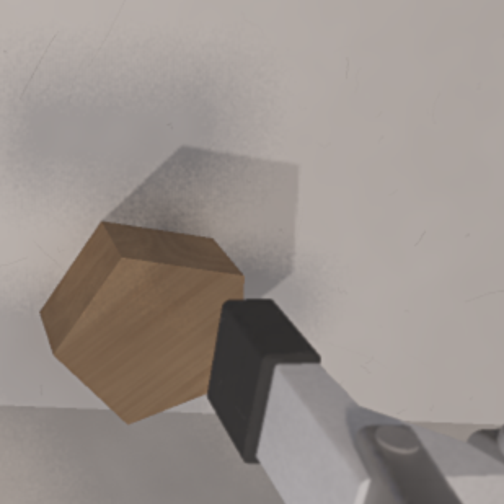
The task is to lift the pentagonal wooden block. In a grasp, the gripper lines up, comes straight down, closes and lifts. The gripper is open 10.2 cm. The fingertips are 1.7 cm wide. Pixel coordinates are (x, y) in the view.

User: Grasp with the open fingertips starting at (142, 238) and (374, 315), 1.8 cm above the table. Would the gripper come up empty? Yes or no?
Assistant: Yes
